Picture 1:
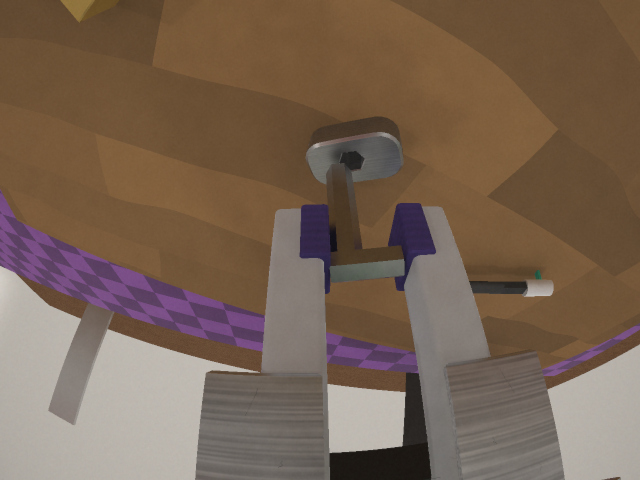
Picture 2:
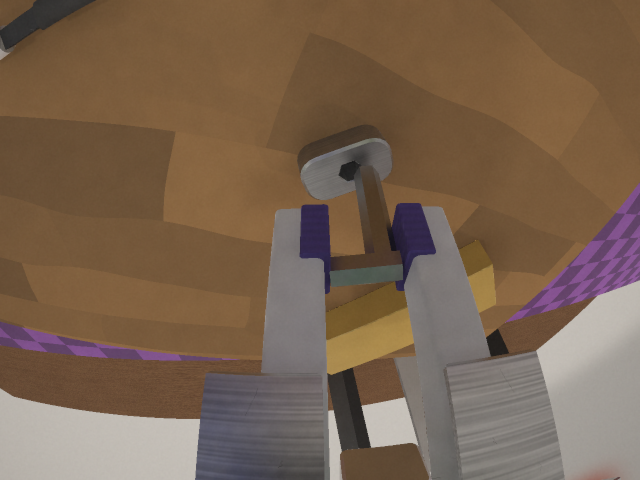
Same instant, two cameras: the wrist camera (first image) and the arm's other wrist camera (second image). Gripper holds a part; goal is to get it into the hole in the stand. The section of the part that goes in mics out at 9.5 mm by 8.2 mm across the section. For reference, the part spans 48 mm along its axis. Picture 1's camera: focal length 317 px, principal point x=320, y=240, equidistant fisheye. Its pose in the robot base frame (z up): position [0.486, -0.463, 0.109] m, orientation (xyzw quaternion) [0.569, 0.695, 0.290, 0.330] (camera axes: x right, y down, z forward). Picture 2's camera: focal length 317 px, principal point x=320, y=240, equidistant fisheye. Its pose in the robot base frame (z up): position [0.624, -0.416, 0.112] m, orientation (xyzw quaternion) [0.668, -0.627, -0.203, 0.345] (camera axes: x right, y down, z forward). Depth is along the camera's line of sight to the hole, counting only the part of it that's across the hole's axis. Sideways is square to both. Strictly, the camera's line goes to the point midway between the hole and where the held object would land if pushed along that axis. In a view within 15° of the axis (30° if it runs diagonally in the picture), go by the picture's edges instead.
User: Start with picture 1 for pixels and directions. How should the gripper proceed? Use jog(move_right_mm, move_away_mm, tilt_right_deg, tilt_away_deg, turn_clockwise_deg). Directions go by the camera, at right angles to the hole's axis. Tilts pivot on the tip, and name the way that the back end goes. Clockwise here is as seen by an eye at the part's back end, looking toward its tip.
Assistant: jog(4.5, -2.0, -8, 3, -11)

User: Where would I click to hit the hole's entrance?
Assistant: x=351, y=161

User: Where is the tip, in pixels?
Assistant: x=338, y=171

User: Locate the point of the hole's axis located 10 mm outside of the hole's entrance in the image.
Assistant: x=350, y=178

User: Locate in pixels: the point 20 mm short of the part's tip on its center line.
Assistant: x=342, y=208

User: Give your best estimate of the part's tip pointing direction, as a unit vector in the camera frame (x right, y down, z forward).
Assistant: [-0.02, -0.76, 0.65]

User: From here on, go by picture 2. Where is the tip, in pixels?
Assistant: x=366, y=173

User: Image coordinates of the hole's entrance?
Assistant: x=351, y=171

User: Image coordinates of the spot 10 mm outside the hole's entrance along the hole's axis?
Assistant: x=357, y=187

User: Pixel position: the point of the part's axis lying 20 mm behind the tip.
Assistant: x=373, y=210

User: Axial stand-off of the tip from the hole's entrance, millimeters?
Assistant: 4 mm

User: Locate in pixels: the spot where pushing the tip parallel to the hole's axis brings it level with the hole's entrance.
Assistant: x=362, y=167

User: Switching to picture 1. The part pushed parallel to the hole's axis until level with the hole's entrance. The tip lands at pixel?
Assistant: x=339, y=164
